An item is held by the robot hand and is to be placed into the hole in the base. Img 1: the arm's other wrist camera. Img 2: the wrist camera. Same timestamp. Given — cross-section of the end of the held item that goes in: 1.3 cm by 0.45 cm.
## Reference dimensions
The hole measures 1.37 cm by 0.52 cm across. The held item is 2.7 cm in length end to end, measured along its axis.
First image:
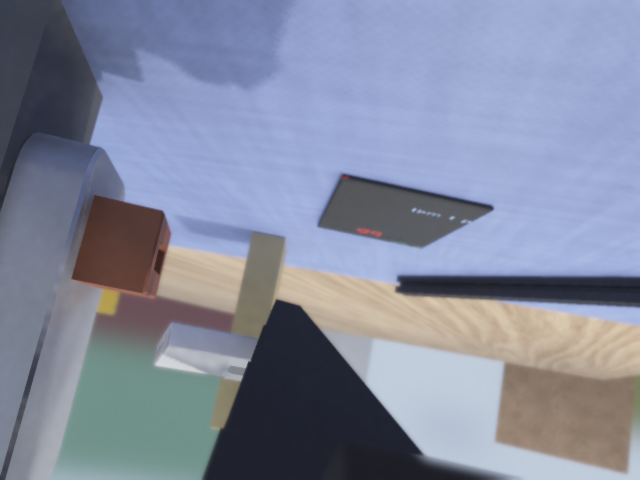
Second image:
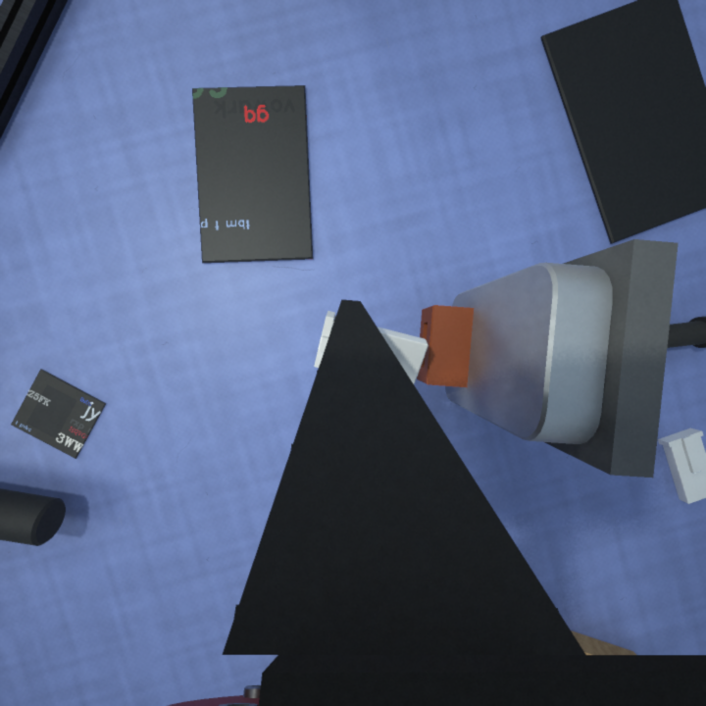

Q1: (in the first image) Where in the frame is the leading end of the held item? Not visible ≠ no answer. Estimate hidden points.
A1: [161, 344]
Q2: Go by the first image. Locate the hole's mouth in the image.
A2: [159, 259]
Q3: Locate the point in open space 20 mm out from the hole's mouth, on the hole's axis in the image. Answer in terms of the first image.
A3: [261, 280]
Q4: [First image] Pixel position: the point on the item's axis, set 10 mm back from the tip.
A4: [216, 354]
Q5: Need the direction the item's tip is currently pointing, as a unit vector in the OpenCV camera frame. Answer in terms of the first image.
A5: [-0.91, -0.24, -0.34]
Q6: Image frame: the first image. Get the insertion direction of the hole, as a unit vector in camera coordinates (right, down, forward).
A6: [-0.96, -0.22, -0.18]
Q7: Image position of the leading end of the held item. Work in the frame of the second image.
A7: [419, 363]
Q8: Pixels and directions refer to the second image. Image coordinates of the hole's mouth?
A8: [423, 344]
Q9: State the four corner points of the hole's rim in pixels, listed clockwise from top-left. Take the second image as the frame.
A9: [423, 322], [427, 321], [424, 367], [420, 366]
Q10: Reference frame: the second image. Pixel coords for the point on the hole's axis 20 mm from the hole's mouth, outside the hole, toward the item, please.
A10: [359, 339]
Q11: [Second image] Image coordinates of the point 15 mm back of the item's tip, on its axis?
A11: [365, 350]
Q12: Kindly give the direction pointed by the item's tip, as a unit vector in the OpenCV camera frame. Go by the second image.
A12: [0.97, 0.25, 0.04]
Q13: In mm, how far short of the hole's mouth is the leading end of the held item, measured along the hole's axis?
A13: 4 mm
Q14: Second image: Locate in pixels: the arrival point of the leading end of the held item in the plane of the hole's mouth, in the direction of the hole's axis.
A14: [435, 365]
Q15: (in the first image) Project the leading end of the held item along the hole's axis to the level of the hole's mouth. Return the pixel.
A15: [137, 339]
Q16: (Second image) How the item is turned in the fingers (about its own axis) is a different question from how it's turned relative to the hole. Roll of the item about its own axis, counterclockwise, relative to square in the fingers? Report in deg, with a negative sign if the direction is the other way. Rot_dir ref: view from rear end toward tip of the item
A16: 29
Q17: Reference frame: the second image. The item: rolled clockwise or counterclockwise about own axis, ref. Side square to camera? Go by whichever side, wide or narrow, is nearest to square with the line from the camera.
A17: clockwise
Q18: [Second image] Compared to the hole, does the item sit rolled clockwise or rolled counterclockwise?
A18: clockwise
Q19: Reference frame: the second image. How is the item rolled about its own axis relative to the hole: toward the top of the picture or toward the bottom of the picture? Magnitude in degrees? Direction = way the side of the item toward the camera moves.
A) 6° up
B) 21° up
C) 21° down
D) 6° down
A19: C
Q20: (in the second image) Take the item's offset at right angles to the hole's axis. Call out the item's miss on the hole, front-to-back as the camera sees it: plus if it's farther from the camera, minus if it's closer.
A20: -15 mm
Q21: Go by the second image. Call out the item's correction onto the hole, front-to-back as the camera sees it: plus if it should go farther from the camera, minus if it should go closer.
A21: +15 mm
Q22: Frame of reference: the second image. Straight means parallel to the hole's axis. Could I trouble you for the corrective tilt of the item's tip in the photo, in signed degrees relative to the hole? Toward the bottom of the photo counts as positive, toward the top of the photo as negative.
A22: -10°
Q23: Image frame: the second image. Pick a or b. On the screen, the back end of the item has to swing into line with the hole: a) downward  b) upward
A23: a
